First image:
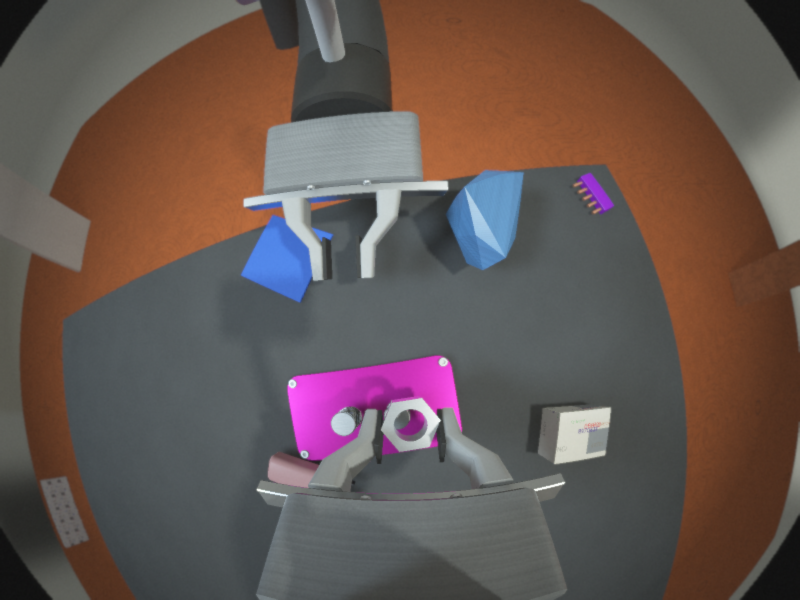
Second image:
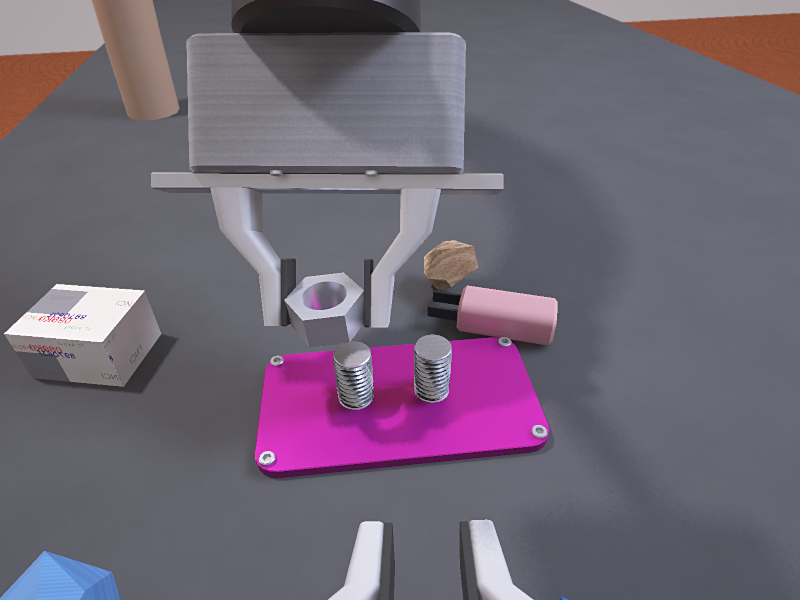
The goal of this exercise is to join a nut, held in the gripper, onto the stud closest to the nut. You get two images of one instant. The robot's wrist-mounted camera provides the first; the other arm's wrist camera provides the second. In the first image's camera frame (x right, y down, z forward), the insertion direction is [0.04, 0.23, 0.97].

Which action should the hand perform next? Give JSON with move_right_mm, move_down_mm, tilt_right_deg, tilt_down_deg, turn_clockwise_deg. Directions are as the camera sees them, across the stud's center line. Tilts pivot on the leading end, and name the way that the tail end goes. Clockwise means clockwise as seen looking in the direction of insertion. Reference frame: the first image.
{"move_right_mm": -7.2, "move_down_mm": 1.6, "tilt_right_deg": -4, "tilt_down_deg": 1, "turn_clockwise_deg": 0}
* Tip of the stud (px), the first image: x=396, y=417
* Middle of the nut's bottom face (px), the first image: x=408, y=420
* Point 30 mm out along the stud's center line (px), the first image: x=394, y=428
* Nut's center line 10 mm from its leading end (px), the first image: x=410, y=424
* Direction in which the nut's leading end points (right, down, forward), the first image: [-0.02, 0.25, 0.97]
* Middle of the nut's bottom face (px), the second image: x=330, y=322
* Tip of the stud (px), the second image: x=352, y=353
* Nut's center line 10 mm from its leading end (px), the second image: x=325, y=302
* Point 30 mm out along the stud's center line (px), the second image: x=346, y=295
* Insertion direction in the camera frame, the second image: [0.01, 0.78, 0.62]
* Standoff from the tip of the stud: 18 mm
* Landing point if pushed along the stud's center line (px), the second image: x=334, y=355
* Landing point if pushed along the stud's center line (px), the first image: x=408, y=415
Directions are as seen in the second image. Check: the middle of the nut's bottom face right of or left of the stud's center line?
Left
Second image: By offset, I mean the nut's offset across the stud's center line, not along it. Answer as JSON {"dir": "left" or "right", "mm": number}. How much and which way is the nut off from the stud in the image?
{"dir": "left", "mm": 7}
